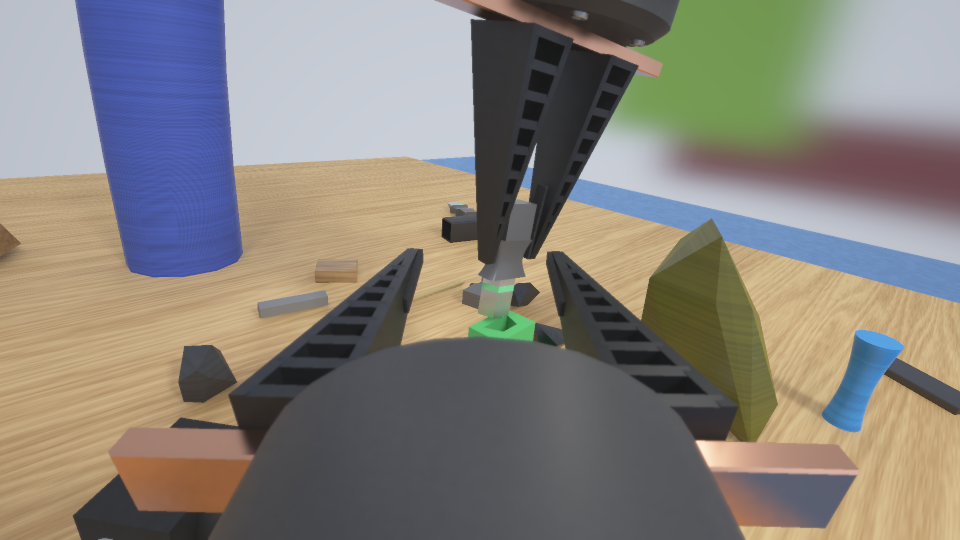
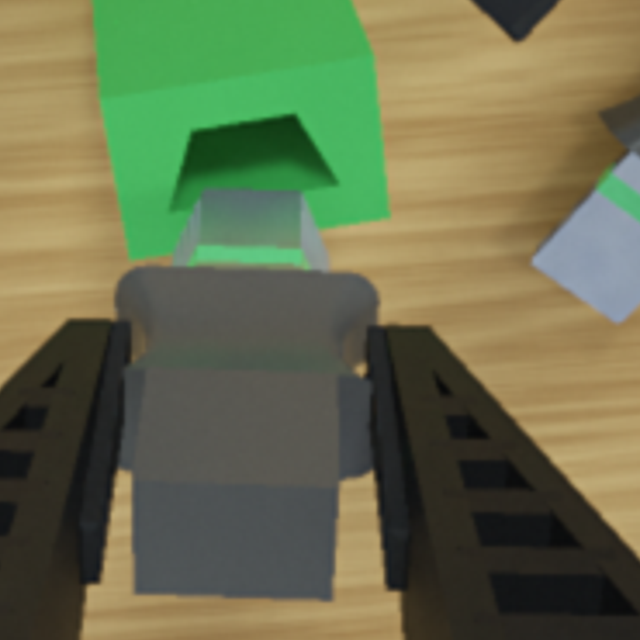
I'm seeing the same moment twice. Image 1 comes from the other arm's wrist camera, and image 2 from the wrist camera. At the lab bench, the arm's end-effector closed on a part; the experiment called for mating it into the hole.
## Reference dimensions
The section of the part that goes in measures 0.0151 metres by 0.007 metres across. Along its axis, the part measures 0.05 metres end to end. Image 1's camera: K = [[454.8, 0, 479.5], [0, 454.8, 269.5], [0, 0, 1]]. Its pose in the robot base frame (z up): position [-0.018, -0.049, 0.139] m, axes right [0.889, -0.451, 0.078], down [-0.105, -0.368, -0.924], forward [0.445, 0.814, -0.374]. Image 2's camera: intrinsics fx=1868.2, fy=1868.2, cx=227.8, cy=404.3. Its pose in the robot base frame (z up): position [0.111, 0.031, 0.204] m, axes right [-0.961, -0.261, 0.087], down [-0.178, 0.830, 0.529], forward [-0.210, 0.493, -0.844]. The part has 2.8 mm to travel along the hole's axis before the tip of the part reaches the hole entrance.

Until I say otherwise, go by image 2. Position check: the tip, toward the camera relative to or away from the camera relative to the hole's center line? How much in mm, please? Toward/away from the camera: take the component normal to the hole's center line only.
4.9 mm away

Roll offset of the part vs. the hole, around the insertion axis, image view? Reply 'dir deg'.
cw 9

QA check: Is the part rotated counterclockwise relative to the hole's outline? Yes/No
No

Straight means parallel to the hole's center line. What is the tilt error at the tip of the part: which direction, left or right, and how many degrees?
Right, 7°

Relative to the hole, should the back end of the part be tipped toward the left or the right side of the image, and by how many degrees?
Toward the right side, 7 degrees
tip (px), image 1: (495, 314)
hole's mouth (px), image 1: (502, 324)
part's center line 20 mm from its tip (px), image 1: (503, 270)
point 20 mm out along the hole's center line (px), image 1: (507, 282)
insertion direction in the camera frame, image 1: [-0.08, 0.92, 0.37]
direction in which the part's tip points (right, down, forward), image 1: [-0.16, 0.95, 0.28]
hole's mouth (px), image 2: (248, 160)
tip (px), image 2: (252, 221)
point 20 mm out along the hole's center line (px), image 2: (271, 259)
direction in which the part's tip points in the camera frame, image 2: [0.04, -0.54, 0.84]
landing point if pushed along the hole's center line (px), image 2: (249, 208)
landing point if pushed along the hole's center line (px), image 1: (494, 319)
